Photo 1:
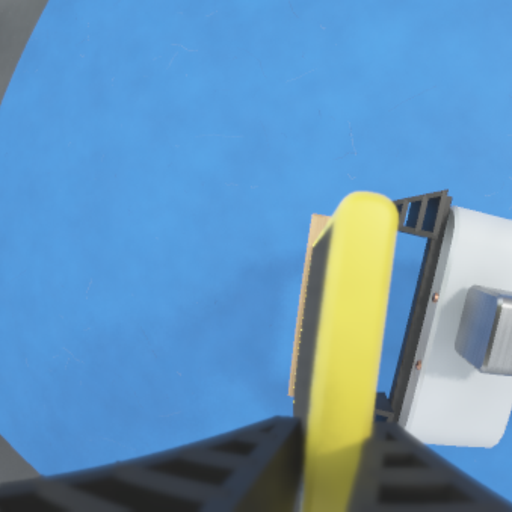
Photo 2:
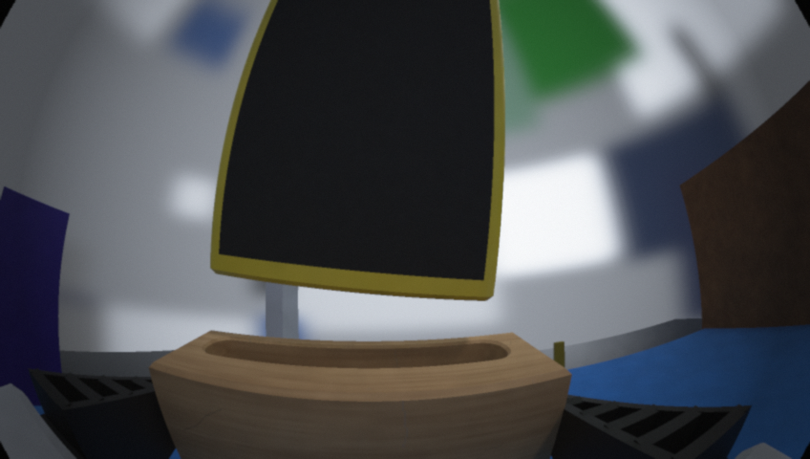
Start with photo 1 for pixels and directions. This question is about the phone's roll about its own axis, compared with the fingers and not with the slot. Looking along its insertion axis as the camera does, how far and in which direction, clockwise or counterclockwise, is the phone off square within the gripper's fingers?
It's 8° clockwise off square in the fingers.
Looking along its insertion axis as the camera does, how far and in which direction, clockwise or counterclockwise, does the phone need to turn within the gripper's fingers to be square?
It needs to turn 8° counterclockwise in the fingers.
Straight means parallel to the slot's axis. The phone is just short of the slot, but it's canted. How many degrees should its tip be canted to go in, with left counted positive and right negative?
-2°
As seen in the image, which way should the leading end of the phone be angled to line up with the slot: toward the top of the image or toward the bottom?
top
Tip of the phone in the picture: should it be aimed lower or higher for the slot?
higher
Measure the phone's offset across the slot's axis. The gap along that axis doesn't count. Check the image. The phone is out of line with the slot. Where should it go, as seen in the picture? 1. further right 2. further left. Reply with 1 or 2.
1
